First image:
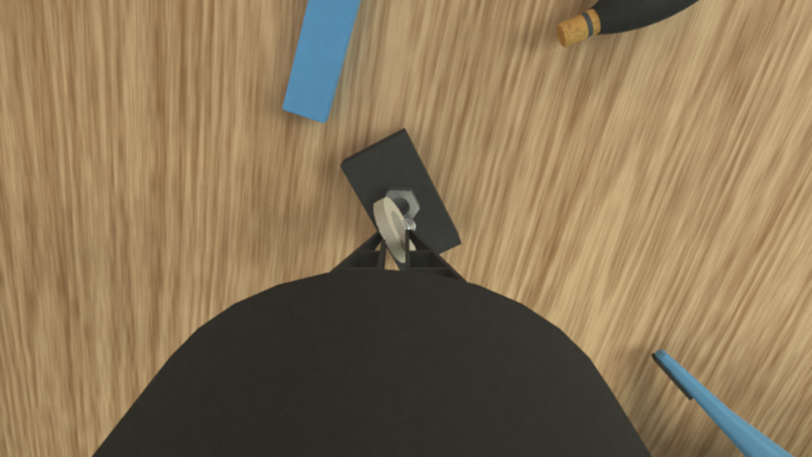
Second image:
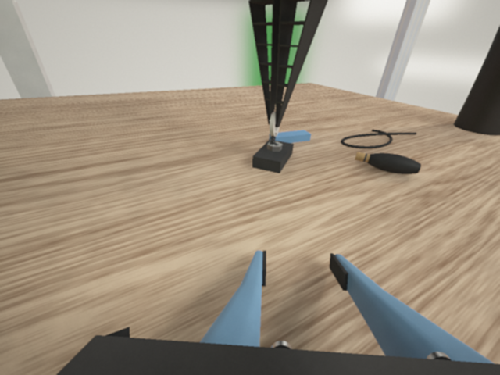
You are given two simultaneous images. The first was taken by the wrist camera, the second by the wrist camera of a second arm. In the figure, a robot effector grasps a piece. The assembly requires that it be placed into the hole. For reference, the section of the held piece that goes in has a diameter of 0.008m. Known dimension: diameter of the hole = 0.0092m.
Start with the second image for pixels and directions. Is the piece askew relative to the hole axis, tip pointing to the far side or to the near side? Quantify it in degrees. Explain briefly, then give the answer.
If it were straight, the piece would be seen about 69° from end-on
It's seen about 90° from end-on
Its tail end leans 90 - 69 = 21° to the far side, so its tip points to the near side
Answer: 21° to the near side
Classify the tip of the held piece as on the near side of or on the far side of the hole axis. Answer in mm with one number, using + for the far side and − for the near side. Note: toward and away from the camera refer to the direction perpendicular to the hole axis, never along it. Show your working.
The second image: tip at (272, 145), hole at (274, 144)
The first image: tip at (407, 226), hole at (399, 207)
Let g be the gap along the axis, d the offset away from the second image's camera, and s the offset to the right in the second image
s ≈ -3.1 mm
In the second image it looks -1.6 mm out along the axis: 0.93 g + 0.36 d = -1.6
In the first image it looks 8.6 mm out along the axis: 0.31 g - 0.67 d - 0.68 s = 8.6
Solving: g = 1.7 mm, d = -8.9 mm
Answer: -8.9
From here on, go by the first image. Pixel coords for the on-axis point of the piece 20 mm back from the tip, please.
(397, 229)
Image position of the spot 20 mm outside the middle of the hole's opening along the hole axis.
(398, 222)
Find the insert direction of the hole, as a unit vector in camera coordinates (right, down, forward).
[0.00, -0.35, 0.94]
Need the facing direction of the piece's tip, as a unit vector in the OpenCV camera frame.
[0.22, -0.06, 0.97]
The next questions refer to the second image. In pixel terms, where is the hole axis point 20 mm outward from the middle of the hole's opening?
(276, 127)
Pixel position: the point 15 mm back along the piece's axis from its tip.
(273, 132)
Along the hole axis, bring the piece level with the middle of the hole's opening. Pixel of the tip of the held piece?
(272, 146)
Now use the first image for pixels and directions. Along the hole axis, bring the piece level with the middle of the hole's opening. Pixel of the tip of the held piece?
(407, 225)
